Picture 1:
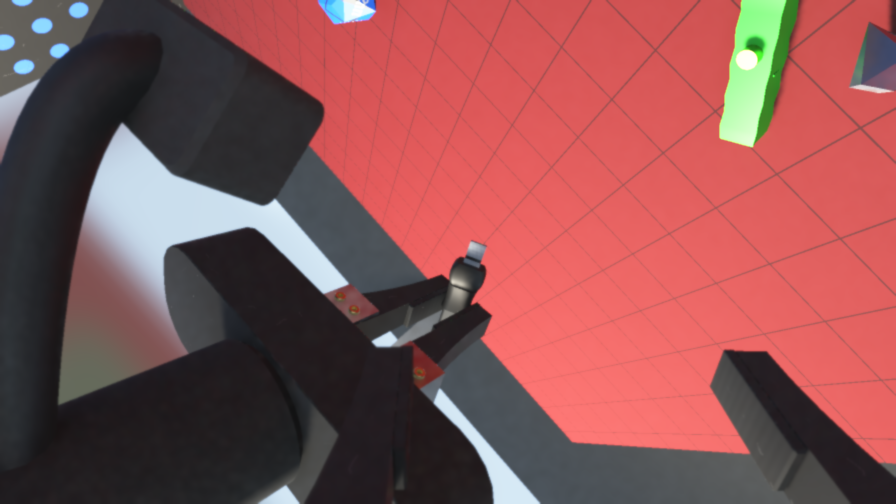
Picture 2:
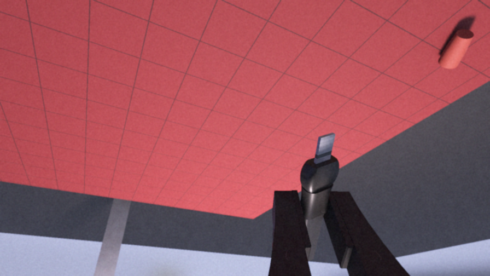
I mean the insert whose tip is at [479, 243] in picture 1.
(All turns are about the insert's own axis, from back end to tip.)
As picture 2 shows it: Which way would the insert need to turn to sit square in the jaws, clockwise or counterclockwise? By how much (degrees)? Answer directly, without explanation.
29 degrees clockwise
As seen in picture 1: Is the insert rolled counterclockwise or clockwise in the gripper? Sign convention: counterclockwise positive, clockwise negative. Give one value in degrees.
29
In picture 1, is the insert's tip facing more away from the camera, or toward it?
Toward
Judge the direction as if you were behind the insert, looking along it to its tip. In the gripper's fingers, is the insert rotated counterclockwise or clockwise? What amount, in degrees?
29 degrees clockwise
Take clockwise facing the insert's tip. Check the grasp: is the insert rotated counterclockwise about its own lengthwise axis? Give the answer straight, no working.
Yes
